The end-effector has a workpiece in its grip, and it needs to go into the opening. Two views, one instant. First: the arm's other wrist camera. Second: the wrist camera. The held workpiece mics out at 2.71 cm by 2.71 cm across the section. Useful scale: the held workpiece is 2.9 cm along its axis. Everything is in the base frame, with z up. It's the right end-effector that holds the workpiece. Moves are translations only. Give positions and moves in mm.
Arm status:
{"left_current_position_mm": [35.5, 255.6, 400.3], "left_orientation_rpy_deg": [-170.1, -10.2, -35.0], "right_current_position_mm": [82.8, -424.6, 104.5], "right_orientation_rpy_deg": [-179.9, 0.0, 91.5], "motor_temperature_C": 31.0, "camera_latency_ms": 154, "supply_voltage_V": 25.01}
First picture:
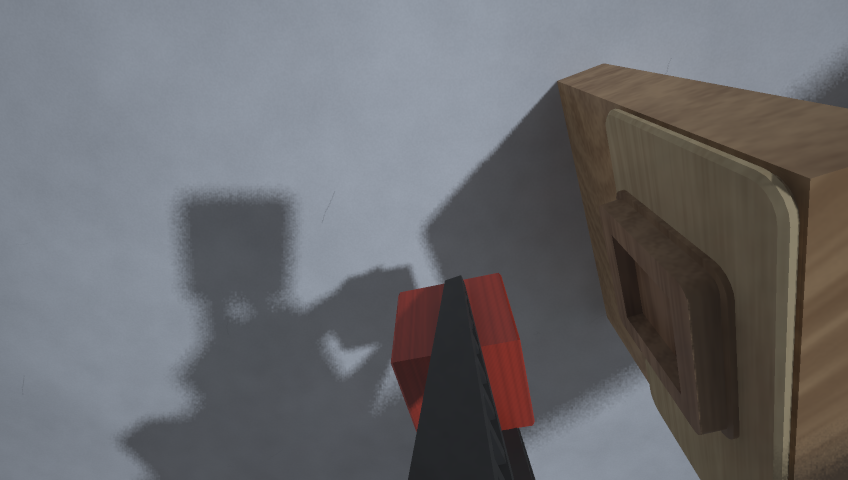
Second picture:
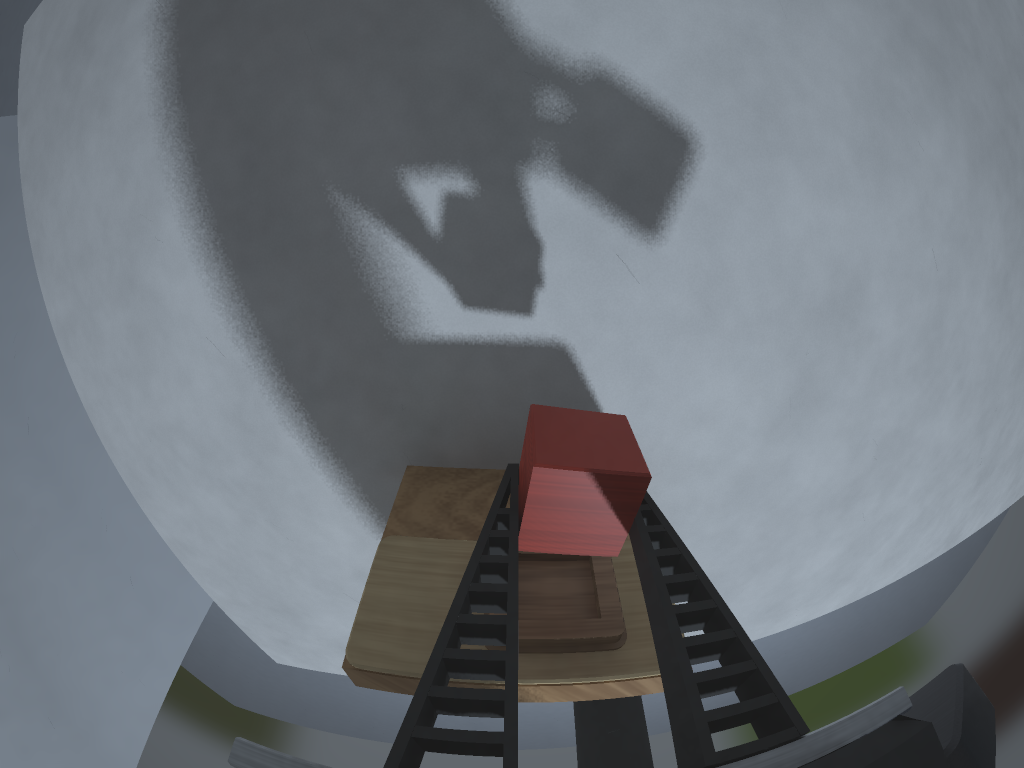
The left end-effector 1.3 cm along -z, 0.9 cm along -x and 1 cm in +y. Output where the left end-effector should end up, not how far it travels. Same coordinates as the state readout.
[26.5, 265.6, 387.3]
